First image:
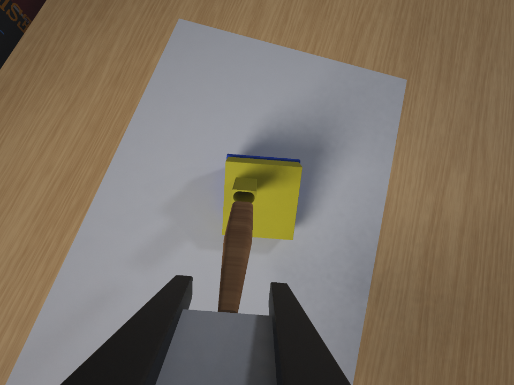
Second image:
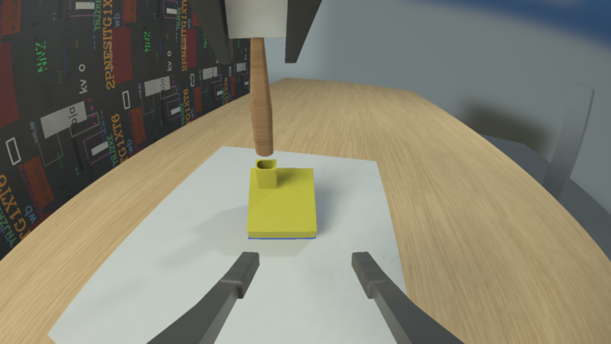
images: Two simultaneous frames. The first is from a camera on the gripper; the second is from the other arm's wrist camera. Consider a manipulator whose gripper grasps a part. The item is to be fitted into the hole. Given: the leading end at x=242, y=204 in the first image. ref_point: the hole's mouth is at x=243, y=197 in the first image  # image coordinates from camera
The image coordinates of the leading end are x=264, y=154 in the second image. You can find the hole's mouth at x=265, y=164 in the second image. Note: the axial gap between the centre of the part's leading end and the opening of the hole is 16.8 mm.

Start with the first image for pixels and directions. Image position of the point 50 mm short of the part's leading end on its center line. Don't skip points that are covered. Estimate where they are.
x=238, y=235
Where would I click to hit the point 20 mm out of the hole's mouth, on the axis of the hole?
x=242, y=206
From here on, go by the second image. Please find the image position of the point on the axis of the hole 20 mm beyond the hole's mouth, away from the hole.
x=264, y=152
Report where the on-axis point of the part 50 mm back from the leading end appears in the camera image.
x=261, y=114
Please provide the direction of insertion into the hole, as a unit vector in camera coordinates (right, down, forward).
[-0.09, 0.50, 0.86]
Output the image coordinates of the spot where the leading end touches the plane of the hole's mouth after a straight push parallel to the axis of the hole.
x=265, y=164
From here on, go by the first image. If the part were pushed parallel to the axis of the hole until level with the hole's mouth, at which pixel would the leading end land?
x=243, y=197
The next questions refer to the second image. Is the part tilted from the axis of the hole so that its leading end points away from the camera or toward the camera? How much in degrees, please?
0°
